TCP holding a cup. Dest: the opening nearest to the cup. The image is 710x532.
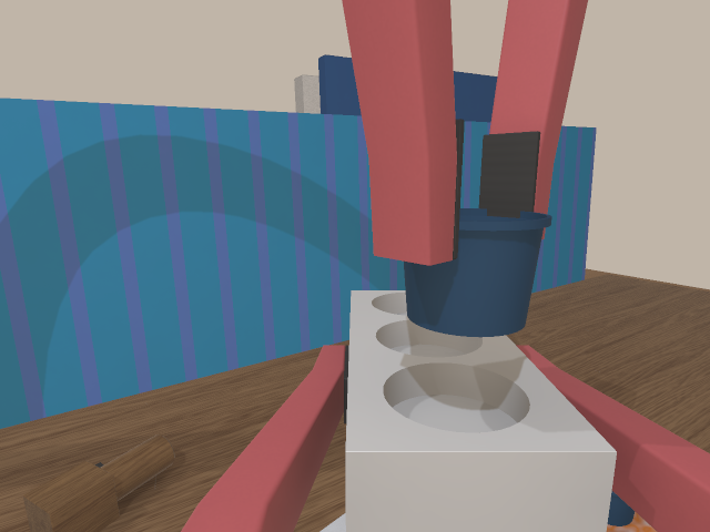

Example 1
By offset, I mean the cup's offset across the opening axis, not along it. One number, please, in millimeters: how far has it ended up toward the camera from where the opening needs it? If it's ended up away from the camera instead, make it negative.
-2 mm
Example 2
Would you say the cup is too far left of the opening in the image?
No
